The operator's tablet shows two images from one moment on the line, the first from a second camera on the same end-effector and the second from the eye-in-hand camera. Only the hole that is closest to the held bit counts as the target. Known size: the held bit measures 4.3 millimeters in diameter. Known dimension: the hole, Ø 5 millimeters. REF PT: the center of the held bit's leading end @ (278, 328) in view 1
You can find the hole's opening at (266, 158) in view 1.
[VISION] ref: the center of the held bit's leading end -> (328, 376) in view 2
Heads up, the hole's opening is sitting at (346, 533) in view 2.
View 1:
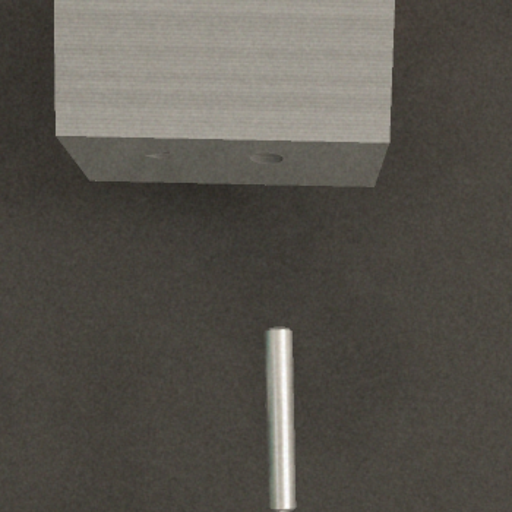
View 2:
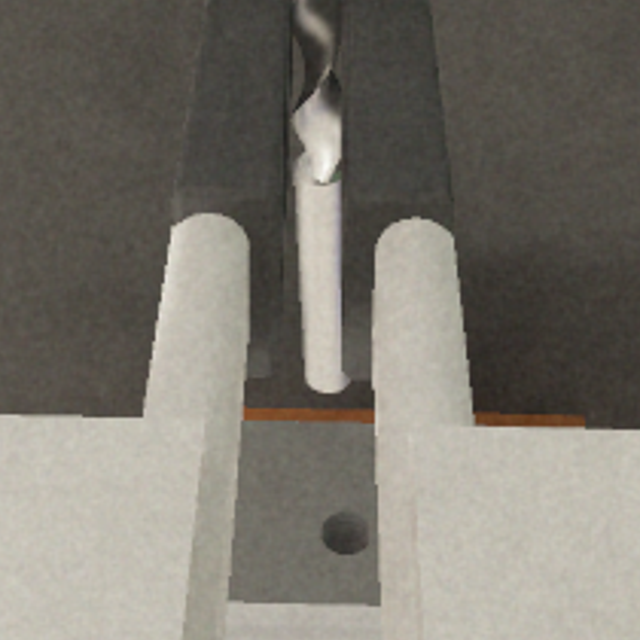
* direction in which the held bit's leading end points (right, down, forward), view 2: [0.03, 0.75, 0.66]
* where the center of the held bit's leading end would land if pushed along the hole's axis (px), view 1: (281, 158)
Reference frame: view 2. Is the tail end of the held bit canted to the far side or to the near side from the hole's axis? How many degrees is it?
near side, 1.1°
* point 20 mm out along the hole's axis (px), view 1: (264, 297)
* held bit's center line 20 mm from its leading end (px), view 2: (323, 227)
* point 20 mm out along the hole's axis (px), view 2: (352, 407)
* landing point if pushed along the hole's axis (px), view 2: (323, 532)
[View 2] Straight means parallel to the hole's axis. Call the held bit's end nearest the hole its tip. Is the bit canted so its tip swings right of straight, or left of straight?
Right
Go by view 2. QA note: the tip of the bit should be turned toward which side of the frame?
Left
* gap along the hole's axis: 25 mm
